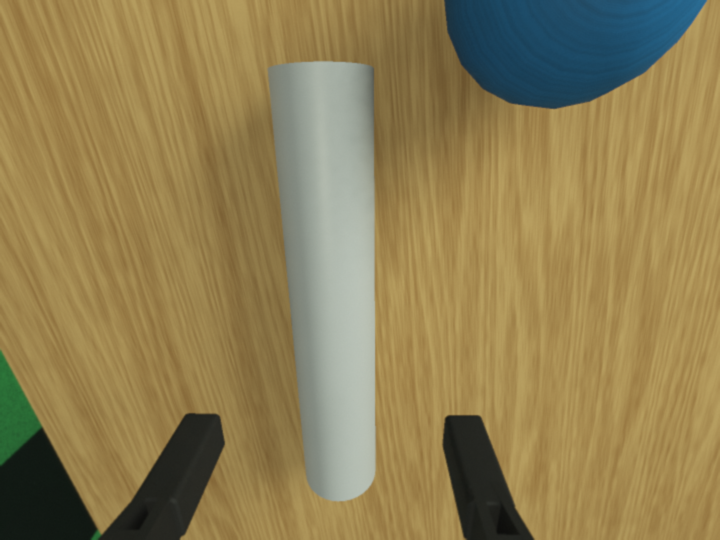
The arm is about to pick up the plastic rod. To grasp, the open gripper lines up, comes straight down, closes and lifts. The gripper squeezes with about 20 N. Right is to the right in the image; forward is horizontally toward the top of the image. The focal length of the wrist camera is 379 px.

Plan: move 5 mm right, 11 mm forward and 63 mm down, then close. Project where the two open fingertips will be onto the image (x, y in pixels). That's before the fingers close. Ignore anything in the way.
(283, 297) and (428, 297)

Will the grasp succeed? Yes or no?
Yes
